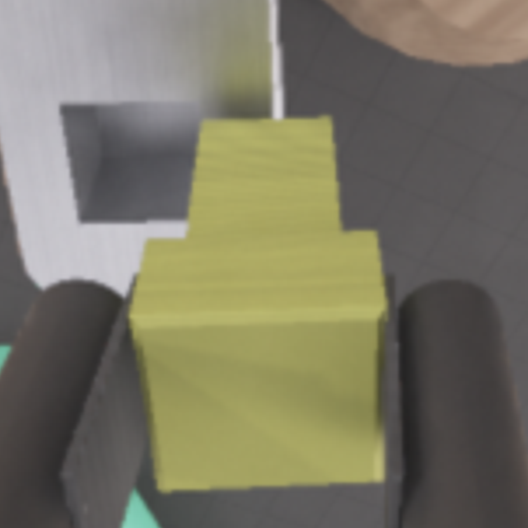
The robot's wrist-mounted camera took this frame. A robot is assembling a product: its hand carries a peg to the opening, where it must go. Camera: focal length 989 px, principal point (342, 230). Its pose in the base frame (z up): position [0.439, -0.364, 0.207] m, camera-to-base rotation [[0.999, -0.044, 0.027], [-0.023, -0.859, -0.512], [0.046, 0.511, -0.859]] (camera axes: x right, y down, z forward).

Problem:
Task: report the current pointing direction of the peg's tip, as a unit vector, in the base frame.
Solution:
[0.00, 0.06, -1.00]
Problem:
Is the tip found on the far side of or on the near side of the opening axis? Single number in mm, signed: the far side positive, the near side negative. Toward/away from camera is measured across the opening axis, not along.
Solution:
-4.6
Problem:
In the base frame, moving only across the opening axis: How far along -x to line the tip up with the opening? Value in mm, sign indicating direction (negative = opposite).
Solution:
20.2
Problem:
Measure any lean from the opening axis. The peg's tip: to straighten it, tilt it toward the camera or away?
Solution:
Away, by 3°.
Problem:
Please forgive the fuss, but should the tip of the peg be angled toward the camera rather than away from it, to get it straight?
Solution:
No
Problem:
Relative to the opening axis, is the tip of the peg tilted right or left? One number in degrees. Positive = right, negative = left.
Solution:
-1
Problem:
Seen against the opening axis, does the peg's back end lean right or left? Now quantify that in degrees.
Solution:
right, 1 degree
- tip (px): (269, 174)
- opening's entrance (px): (137, 164)
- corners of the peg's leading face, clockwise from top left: (201, 121), (330, 117), (332, 224), (212, 228)
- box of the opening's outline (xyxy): [58, 100, 209, 224]
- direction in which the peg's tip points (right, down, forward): [-0.05, -0.56, 0.83]
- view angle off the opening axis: 28 degrees
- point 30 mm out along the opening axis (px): (105, 272)
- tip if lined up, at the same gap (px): (132, 179)
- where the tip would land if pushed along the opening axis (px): (270, 160)
